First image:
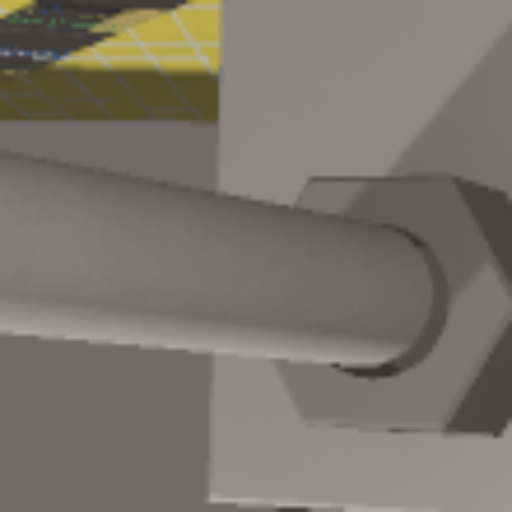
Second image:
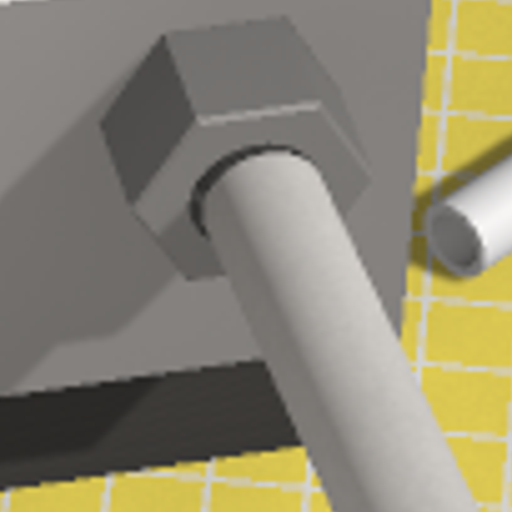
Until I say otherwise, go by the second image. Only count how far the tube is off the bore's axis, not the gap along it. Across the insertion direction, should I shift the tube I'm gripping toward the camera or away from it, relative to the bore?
I should shift it toward the camera.

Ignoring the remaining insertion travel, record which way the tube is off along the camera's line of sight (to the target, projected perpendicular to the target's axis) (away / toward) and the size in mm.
Away, 0.6 mm

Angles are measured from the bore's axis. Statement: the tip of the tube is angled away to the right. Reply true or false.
false

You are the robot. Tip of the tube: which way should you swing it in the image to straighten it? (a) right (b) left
a

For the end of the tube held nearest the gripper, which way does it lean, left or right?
right
